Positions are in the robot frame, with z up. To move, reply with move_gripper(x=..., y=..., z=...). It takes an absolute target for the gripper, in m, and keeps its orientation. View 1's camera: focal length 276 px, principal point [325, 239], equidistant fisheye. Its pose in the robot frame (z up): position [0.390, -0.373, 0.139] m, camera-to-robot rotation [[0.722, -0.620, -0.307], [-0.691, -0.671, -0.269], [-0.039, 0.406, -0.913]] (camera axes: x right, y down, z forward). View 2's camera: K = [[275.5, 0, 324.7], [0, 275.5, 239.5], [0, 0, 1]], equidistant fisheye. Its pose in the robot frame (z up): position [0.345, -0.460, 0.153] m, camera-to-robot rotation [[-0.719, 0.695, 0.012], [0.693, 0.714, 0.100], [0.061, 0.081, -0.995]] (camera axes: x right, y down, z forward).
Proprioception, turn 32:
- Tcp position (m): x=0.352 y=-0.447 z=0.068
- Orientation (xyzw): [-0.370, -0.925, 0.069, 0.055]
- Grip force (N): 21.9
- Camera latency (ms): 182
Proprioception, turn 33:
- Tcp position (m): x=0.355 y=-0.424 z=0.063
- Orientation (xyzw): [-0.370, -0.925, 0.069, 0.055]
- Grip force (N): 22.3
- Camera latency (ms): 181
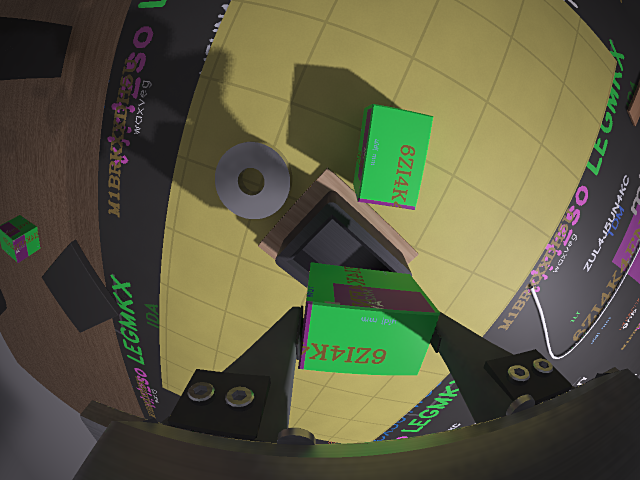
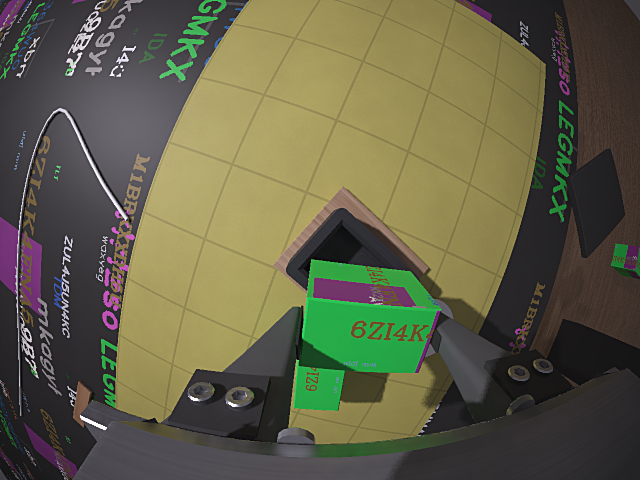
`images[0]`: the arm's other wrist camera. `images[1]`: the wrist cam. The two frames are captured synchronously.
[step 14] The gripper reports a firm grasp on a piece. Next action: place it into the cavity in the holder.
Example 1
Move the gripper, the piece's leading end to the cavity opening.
move_gripper(x=0.351, y=-0.423, z=0.039)
